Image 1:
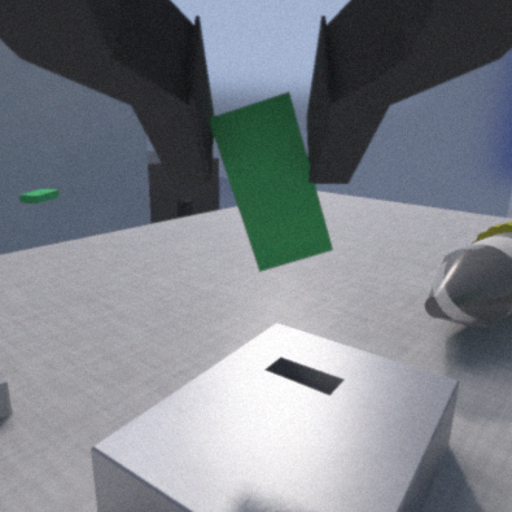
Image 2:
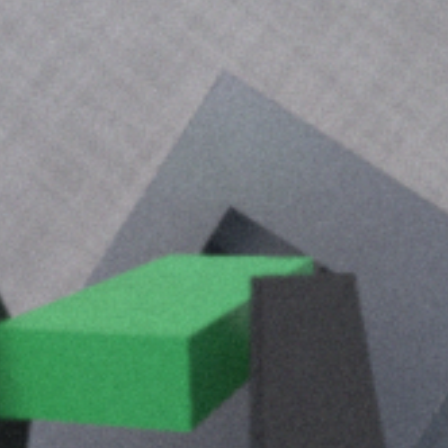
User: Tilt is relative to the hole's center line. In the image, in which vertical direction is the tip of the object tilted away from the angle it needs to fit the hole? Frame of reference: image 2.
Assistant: Up
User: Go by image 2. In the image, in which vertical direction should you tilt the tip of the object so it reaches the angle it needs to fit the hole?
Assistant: Down
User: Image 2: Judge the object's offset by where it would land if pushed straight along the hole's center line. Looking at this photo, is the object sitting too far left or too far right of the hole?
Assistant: It's sitting too far left.
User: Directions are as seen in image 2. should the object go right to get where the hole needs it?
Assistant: yes
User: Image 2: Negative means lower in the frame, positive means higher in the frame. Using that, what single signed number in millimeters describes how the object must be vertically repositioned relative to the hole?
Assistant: -2 mm
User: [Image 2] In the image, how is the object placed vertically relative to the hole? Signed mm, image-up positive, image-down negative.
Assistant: +2 mm
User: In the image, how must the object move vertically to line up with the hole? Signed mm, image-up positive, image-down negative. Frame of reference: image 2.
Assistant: -2 mm
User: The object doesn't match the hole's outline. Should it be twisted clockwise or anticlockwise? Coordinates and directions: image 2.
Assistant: clockwise
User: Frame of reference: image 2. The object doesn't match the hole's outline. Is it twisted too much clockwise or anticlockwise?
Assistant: anticlockwise
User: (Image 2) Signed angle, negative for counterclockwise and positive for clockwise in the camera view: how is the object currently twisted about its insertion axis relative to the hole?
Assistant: -34°
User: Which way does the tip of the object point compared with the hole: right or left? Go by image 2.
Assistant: Right
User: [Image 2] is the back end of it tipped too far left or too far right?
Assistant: left
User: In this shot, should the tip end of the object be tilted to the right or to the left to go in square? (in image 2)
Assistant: It should be tilted to the left.
